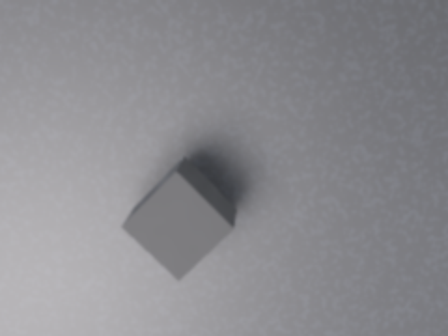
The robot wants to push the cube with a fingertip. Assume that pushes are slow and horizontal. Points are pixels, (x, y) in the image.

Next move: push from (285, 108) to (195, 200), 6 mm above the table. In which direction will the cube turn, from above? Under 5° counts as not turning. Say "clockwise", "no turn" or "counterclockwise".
no turn
